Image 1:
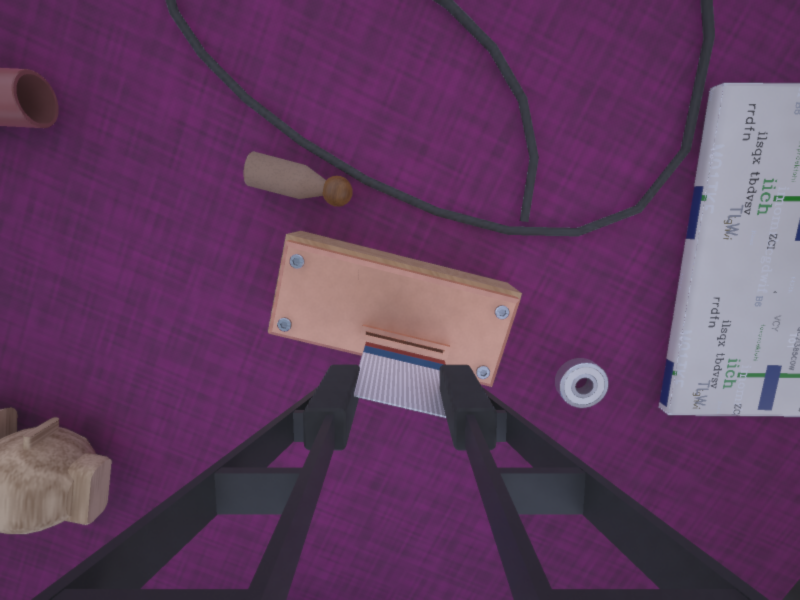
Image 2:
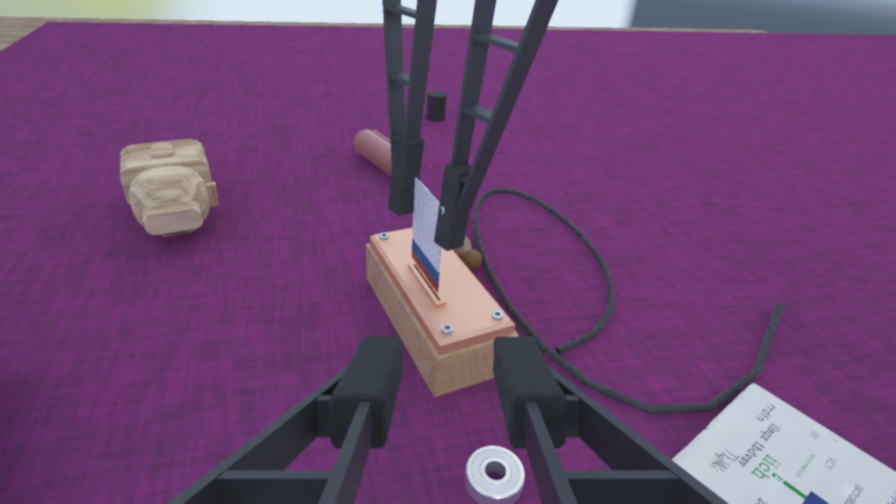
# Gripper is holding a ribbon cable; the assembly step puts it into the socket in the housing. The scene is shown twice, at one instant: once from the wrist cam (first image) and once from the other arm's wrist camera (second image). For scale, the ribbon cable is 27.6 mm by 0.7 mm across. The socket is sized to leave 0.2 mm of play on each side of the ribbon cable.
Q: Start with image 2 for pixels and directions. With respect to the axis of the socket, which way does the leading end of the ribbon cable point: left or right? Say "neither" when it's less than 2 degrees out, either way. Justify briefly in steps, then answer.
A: Leading end at (424, 273)
30 mm back along its center line: (427, 212)
If it were straight, that would be at (427, 212)
The difference has a component of 0.0 px right
At about 2.52 px/mm, that's 0.0 / 2.52 = 0.0 mm
Its rear end leans asin(0.0 / 30) = 0° that way
=> neither
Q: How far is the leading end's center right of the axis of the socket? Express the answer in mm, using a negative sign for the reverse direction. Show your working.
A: Leading end at (424, 273), socket at (426, 281)
Gap along the axis ≈ 4.9 mm
Pushed straight in, it lands at (423, 282)
Its miss has a component of 2.7 px left
Scale that way ≈ 2.31 px/mm
Offset = 2.7 / 2.31 = 1.2 mm
=> -1.2
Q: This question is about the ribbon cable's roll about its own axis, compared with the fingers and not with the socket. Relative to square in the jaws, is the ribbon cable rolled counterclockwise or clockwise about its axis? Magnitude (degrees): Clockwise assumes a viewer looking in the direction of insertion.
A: clockwise, 14 degrees
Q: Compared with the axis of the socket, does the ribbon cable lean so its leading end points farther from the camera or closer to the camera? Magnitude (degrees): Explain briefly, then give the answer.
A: If it were straight, the ribbon cable would be seen about 54° from end-on
It's seen about 54° from end-on
Its rear end leans 54 - 54 = 0°
=> 0 degrees
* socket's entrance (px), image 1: (405, 342)
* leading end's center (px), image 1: (405, 351)
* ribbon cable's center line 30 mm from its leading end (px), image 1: (405, 390)
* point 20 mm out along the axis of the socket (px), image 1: (405, 364)
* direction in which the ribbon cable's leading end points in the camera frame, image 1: [0.01, -0.22, 0.98]
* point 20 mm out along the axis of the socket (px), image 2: (428, 242)
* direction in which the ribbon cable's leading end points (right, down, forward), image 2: [-0.07, 0.83, 0.55]
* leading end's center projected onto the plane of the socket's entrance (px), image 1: (405, 347)
